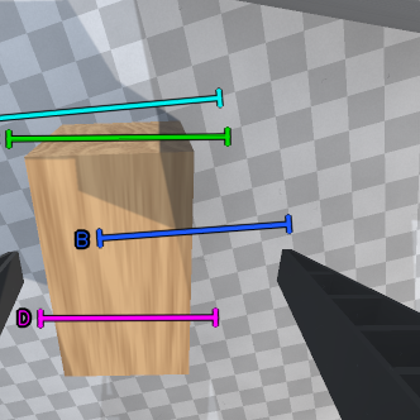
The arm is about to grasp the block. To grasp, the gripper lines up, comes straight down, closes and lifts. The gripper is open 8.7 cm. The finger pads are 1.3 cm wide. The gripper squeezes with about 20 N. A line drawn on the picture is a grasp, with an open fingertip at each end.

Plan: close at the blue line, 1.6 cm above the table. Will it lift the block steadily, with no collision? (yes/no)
no
